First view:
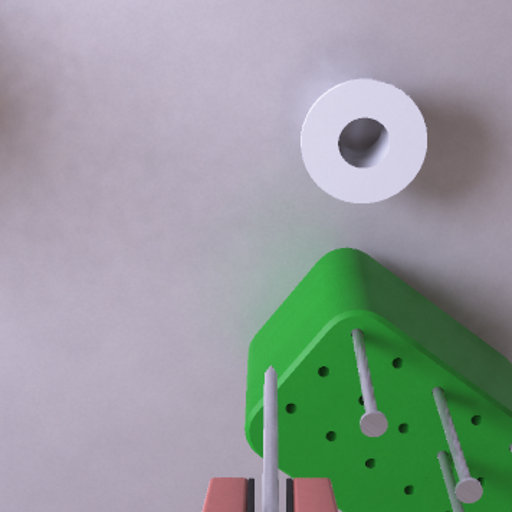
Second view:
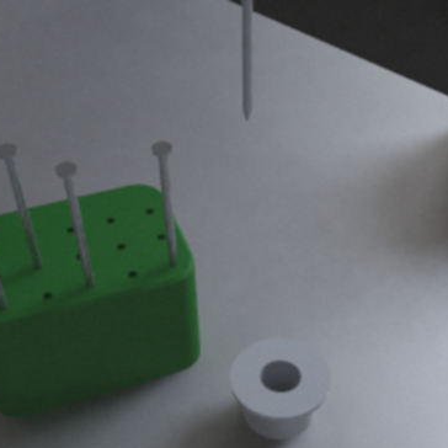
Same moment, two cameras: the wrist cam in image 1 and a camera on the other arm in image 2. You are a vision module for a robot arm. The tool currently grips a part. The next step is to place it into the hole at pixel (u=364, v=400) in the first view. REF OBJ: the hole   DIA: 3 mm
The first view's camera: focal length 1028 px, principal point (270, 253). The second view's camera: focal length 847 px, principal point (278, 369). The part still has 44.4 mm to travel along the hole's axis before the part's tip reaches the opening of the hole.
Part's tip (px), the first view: (271, 366)
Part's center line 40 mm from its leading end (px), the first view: (270, 480)
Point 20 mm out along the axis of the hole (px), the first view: (371, 442)
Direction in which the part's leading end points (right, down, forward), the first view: [0.00, -0.35, 0.94]
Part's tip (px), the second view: (247, 121)
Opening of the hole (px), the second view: (121, 246)
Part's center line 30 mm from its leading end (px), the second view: (246, 18)
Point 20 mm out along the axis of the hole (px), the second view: (113, 196)
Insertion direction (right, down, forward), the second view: [-0.02, 0.63, 0.78]
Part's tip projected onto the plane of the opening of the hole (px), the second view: (247, 240)
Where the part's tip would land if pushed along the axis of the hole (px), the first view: (270, 280)

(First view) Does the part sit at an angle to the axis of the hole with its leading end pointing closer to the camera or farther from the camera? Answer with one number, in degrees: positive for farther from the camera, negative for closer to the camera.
0

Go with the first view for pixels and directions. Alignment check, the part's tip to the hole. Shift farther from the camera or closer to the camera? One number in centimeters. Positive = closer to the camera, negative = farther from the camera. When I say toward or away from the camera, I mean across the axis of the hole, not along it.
-3.44

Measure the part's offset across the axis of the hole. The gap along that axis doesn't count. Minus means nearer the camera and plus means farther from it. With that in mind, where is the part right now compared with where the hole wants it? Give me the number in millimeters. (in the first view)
-34.4 mm
